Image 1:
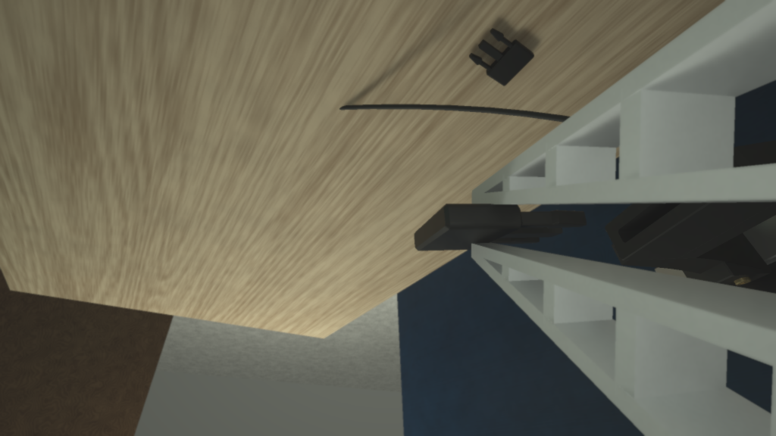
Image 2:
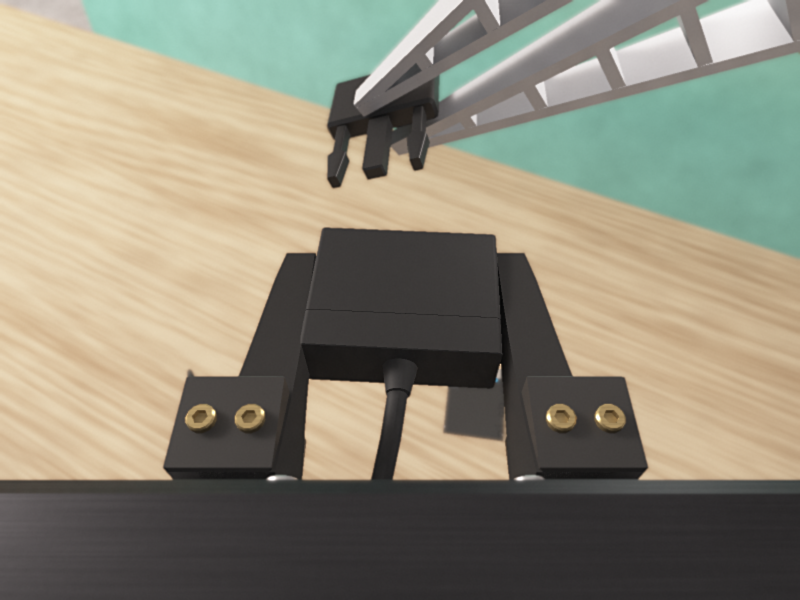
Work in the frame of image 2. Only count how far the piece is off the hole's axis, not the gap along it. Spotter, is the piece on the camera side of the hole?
No
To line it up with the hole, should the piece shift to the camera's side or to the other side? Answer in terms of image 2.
the camera's side
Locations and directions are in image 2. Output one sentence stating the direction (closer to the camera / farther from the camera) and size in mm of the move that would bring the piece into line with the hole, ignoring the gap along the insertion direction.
Move it 2 mm closer to the camera.
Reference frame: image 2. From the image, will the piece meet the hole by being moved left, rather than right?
No
